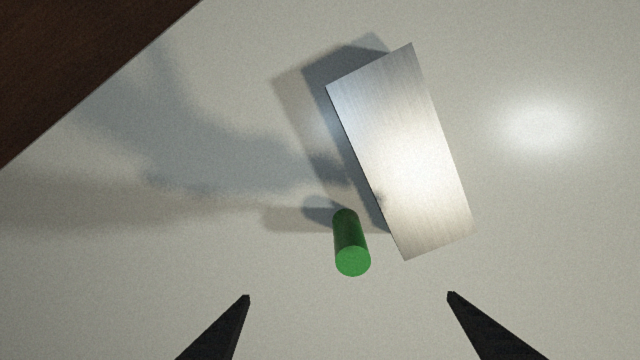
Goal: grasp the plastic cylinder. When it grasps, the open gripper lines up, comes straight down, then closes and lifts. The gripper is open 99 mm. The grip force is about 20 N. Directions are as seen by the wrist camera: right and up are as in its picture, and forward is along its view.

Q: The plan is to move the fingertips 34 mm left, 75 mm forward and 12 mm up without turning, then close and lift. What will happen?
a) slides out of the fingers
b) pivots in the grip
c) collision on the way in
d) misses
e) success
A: c

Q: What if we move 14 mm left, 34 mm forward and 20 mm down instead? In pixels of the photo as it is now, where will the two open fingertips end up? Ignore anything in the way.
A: (242, 307) and (399, 305)

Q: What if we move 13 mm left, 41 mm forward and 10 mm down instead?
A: (246, 286) and (397, 283)

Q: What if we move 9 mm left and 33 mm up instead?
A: (232, 233) and (428, 229)

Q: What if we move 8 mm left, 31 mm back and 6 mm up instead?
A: (208, 318) and (463, 314)
